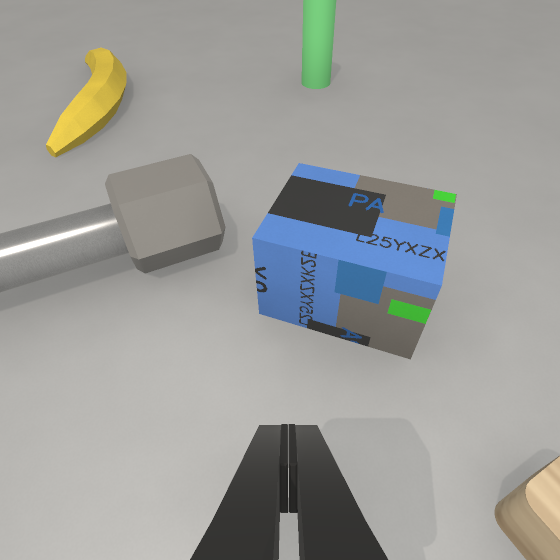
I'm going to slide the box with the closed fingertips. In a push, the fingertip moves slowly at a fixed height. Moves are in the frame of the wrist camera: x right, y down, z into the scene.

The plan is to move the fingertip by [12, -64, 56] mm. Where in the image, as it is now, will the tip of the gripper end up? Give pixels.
[312, 253]

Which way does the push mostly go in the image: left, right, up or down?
up

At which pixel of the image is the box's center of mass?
[352, 257]

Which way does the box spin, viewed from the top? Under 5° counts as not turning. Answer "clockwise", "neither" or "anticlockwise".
clockwise
